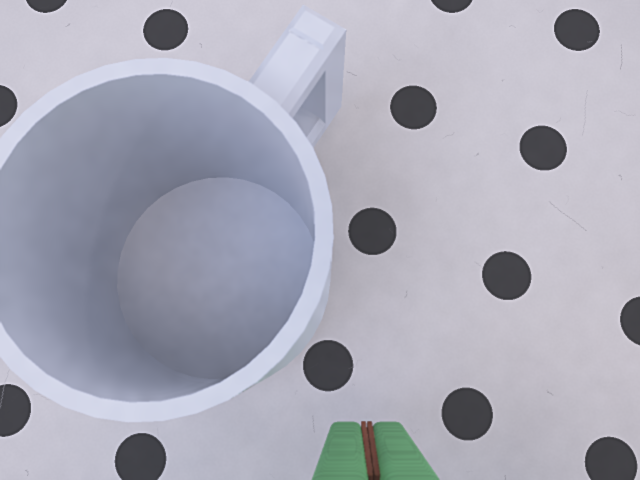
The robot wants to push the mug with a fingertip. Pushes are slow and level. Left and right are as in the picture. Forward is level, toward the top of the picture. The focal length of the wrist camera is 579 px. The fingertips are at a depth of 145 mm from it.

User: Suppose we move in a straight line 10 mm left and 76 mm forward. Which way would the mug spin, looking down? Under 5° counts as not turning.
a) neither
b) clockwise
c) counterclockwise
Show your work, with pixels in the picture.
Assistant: The push goes from [366, 441] to [326, 150].
In the picture, it goes mostly up.
The center of mass is at [211, 243].
The push's line passes right of the center of mass.
Pushing up, right of the center of mass, turns it counterclockwise.
Answer: c

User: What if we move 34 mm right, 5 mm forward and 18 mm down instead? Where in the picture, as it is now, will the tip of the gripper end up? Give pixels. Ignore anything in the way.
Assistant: [482, 412]

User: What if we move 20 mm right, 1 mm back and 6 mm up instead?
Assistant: [451, 450]

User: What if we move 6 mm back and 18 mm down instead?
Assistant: [361, 453]

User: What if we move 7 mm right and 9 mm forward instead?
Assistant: [394, 404]

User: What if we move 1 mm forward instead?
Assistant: [366, 436]
